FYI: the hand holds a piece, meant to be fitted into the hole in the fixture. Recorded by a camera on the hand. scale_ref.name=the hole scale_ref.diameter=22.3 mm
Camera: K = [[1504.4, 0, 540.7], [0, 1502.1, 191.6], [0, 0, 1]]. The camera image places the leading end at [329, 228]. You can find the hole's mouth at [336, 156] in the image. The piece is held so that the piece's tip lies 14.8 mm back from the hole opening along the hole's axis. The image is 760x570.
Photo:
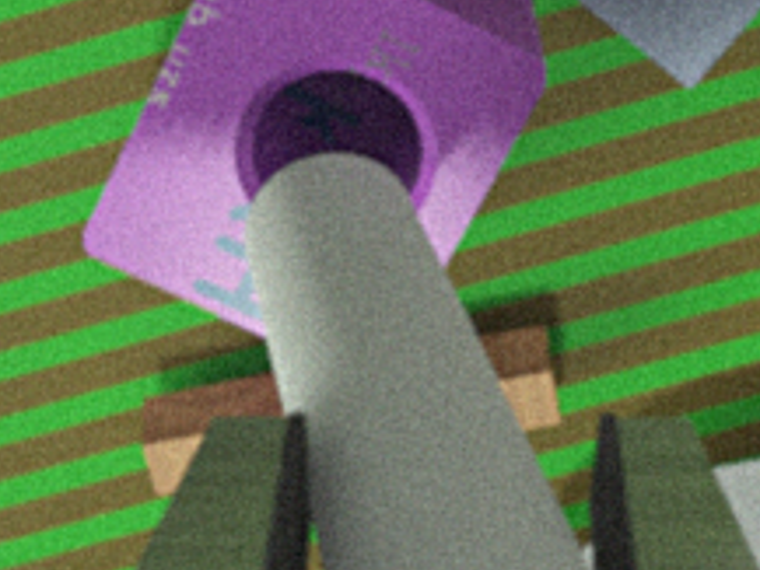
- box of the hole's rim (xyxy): [249, 73, 422, 236]
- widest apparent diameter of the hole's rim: 174 px
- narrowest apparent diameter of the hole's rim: 162 px
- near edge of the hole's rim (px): [355, 76]
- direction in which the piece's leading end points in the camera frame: [-0.28, -0.42, 0.86]
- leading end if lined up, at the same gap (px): [326, 196]
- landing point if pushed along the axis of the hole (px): [338, 187]
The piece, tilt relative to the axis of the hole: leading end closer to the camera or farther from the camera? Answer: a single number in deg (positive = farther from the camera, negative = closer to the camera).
-2
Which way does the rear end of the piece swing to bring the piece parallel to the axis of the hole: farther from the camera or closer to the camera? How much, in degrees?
2° closer
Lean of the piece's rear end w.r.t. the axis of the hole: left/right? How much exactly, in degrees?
15° right
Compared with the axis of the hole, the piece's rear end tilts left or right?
right
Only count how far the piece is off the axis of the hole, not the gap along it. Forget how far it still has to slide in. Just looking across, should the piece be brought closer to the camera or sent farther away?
closer
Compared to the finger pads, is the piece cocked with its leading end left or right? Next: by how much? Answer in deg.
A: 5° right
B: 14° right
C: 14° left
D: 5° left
C
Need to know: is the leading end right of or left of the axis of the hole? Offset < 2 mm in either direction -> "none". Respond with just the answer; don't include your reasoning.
none
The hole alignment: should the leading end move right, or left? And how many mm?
1.2 mm left
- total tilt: 15°
